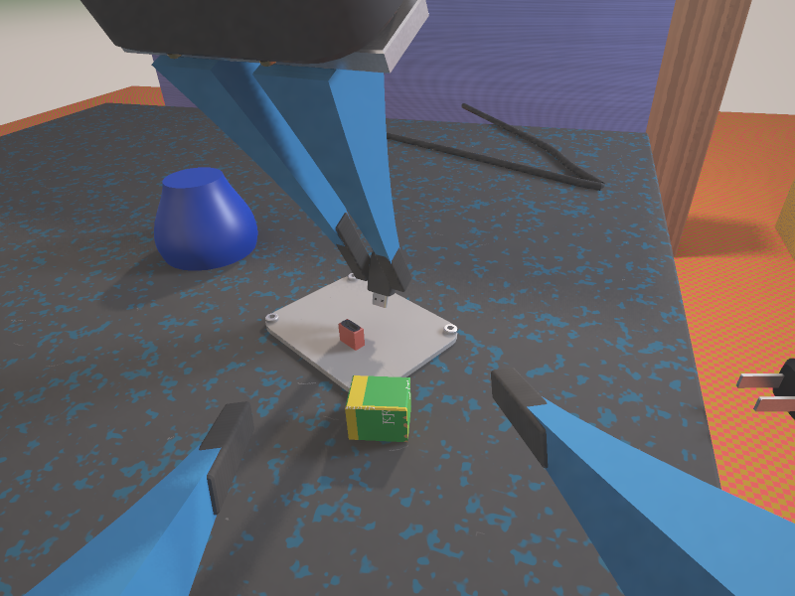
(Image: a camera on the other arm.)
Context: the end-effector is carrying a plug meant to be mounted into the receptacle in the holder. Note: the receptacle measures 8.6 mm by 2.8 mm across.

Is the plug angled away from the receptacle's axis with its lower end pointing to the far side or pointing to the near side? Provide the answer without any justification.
Near side
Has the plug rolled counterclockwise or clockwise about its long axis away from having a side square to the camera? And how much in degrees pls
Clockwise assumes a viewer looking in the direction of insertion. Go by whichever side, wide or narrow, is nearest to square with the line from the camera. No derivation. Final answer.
30 degrees clockwise
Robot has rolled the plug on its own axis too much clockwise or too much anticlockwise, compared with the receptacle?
anticlockwise
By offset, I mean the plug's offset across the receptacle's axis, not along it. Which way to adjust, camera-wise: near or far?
Near.
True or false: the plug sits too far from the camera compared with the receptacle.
True
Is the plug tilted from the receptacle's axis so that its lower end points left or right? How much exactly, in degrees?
9 degrees left
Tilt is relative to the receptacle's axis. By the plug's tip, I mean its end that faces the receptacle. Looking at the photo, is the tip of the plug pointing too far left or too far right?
It's pointing too far left.
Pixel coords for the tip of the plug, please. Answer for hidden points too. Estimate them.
(379, 305)
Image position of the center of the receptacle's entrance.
(350, 325)
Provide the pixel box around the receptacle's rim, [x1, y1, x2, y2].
[343, 321, 357, 330]
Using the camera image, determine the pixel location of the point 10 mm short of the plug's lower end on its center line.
(381, 286)
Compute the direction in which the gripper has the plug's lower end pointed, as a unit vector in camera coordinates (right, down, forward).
[-0.11, 0.94, 0.33]
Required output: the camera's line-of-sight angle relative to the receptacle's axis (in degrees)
54
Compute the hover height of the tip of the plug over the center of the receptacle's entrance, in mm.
1
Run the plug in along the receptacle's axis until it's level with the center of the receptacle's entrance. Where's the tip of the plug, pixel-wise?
(379, 308)
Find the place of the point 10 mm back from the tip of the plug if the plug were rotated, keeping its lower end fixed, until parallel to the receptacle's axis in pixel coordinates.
(378, 288)
